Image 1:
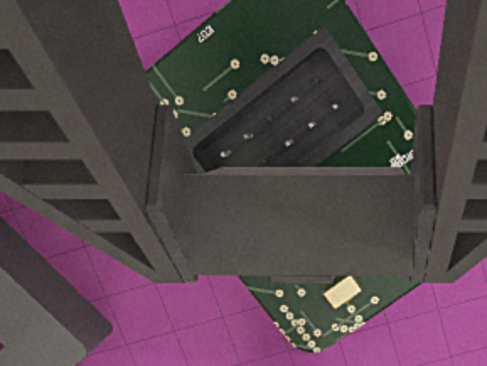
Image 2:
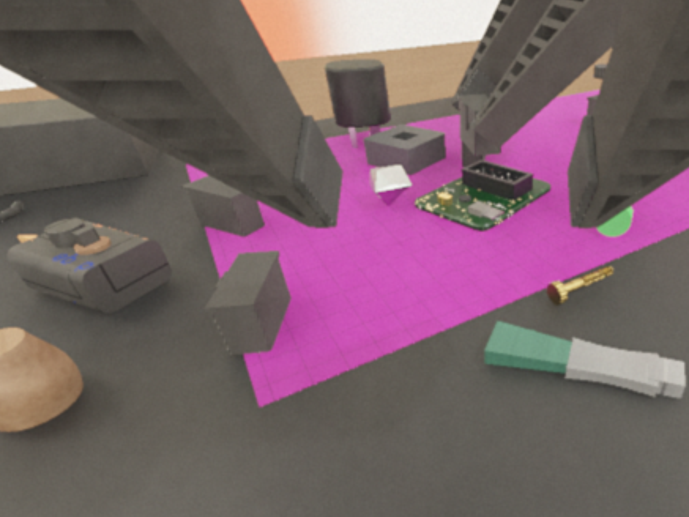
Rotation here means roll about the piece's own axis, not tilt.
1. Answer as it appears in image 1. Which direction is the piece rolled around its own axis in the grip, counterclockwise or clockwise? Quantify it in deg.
0°
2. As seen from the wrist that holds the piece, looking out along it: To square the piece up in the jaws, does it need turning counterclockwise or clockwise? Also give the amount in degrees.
0°
